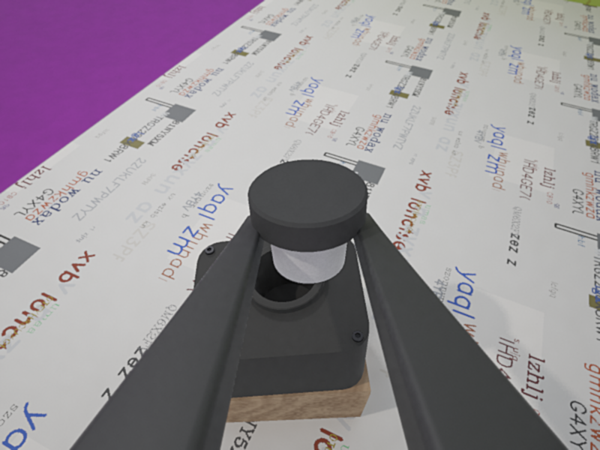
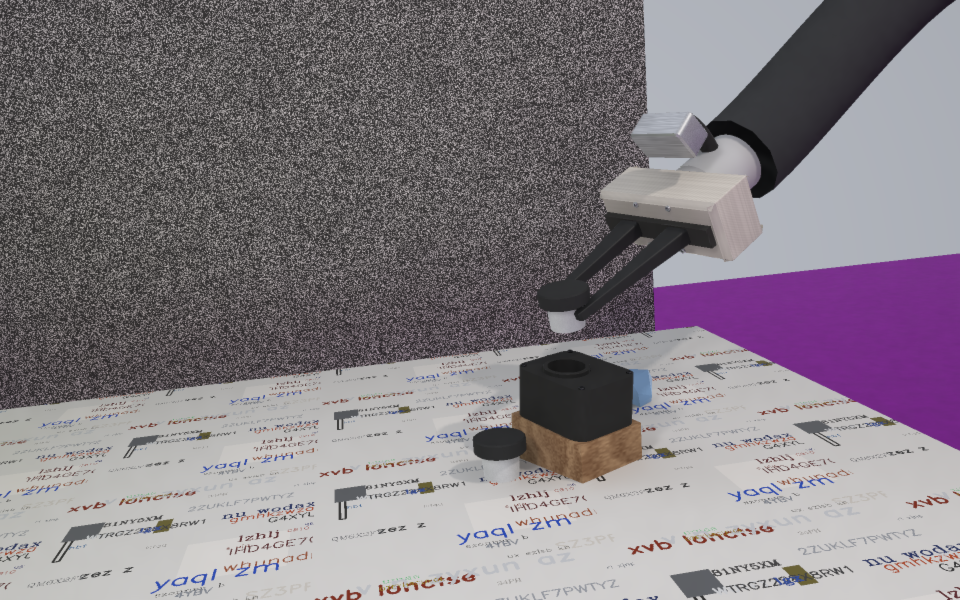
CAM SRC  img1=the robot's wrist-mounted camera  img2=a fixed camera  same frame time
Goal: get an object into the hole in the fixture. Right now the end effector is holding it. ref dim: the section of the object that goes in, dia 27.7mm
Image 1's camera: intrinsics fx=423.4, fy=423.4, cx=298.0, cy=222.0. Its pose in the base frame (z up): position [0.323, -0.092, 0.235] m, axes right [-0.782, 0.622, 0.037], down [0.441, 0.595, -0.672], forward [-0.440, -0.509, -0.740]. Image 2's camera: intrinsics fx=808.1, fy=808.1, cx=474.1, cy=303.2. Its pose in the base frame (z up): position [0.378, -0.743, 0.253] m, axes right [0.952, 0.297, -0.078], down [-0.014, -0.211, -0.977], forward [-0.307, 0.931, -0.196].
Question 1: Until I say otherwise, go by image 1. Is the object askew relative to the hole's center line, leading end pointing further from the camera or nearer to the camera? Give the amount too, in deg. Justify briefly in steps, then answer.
If it were straight, the object would be seen about 37° from end-on
It's seen about 47° from end-on
Its tail end leans 47 - 37 = 10° further from the camera, so its leading end points nearer to the camera
Answer: Nearer, 10°

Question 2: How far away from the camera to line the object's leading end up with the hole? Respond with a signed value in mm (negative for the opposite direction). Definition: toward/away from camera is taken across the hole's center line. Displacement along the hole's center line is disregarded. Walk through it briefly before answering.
Image 1: leading end at (309,257), hole at (283,273)
Image 2: leading end at (568,326), hole at (566,365)
Let g be the gap along the axis, d the offset away from image 1's camera, and s the offset to the right in image 1
s ≈ 10.5 mm
In image 1 it looks 4.5 mm out along the axis: 0.58 g + 0.81 d - 0.04 s = 4.5
In image 2 it looks 29.7 mm out along the axis: 0.94 g - 0.25 d + 0.24 s = 29.7
Solving: g = 25.6 mm, d = -12.3 mm
Answer: 12.3
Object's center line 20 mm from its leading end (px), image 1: (308,213)
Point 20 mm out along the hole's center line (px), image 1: (279,244)
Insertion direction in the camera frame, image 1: [0.06, 0.67, 0.74]
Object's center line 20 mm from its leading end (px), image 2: (564,301)
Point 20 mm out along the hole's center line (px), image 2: (566,340)
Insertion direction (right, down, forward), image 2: [0.02, 0.96, 0.27]
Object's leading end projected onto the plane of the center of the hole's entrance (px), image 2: (567,358)
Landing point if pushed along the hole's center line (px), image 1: (311,295)
